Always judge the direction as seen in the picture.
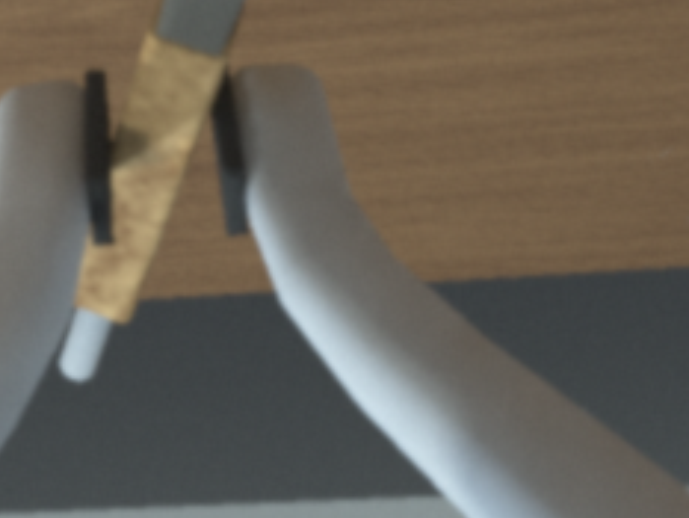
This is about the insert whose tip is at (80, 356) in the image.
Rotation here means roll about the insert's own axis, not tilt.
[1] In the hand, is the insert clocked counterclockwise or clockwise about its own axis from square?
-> clockwise
